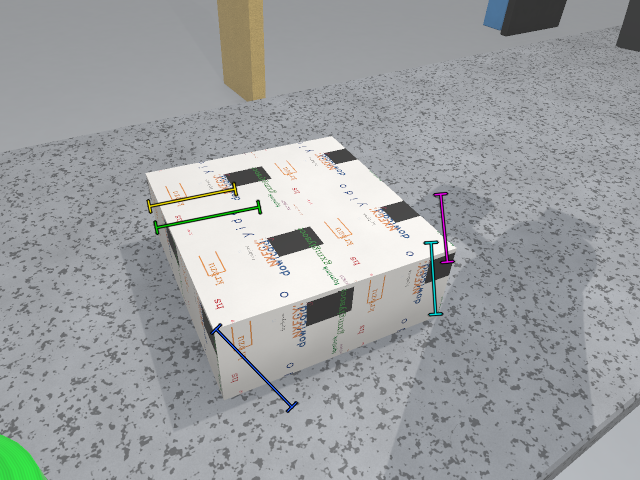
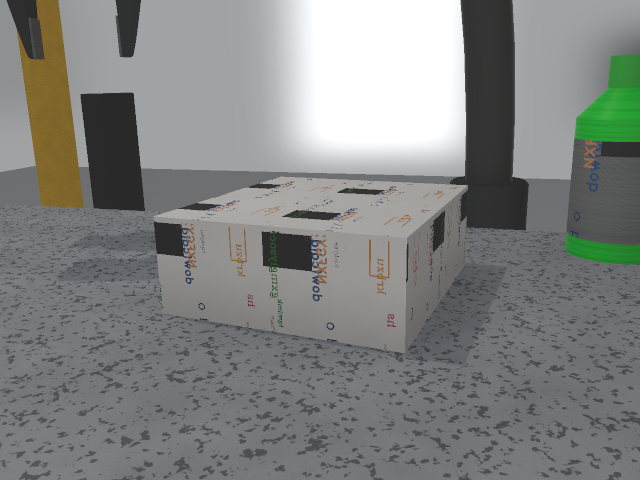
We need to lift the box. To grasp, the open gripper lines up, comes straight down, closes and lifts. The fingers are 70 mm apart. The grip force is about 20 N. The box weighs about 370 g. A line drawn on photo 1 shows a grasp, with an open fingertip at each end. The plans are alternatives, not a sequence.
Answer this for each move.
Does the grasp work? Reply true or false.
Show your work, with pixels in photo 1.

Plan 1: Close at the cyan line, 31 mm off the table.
Open fingertips: [435, 314] and [431, 242]
Way in: clear.
The fingers overlap it by 29 mm from their tips.
They meet a corner or a slope.
That's too steep for friction to hold.
Answer: false

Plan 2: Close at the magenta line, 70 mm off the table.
Open fingertips: [447, 261] and [440, 194]
Way in: clear.
Between the pads: nothing. They close 10 mm short of it.
Answer: false
